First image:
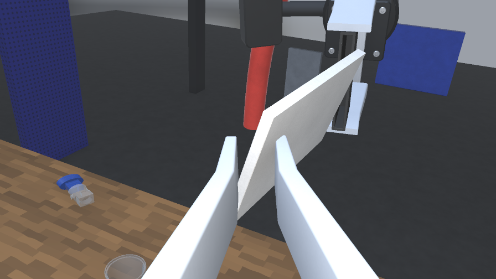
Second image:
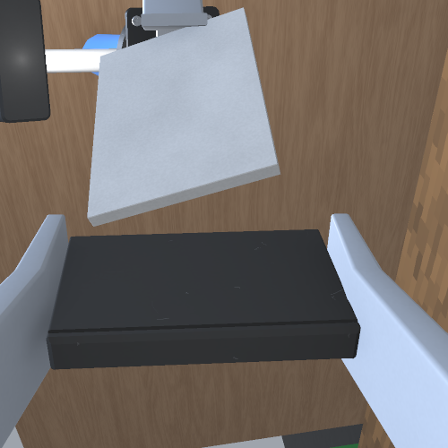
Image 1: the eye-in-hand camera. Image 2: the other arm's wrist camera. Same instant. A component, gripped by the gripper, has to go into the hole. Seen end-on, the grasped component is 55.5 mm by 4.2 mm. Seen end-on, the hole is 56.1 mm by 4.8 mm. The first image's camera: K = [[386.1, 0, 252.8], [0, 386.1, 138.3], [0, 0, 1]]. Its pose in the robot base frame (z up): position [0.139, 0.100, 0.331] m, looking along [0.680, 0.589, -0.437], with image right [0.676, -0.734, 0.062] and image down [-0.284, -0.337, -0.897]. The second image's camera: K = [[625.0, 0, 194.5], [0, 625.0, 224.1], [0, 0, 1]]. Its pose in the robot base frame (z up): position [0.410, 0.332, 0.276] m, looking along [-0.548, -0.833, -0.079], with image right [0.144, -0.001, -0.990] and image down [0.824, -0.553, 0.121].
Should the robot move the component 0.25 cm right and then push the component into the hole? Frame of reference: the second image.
No. Tilt the component's tail end 17 degrees away from the camera, pivoting on its leading end. Roll it 20 degrees counterclockwise, as seen from its tail end. Then make that move, and push it straight in.

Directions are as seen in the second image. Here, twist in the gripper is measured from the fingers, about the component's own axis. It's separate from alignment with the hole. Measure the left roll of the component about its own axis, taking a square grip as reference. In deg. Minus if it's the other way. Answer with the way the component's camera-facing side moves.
20

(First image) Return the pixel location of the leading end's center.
[338, 98]

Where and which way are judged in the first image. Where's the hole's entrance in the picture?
[342, 84]

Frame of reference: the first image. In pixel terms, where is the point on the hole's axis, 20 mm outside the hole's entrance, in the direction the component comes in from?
[339, 98]

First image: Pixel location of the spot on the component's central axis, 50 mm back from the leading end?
[290, 138]

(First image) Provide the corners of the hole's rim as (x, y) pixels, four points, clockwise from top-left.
[343, 35], [352, 35], [342, 128], [334, 127]

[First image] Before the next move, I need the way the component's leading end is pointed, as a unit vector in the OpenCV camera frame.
[0.56, -0.41, 0.72]

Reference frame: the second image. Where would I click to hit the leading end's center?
[181, 196]

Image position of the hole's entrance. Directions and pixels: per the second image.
[195, 247]

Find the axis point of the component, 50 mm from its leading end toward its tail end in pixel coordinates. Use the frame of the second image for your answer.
[175, 89]

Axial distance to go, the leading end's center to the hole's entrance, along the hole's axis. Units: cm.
2.62 cm

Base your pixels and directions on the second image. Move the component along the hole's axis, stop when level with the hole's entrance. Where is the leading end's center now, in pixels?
[185, 247]

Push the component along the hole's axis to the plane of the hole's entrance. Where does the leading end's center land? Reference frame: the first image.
[343, 80]

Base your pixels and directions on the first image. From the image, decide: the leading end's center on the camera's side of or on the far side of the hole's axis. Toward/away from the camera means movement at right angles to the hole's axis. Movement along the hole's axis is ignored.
camera's side
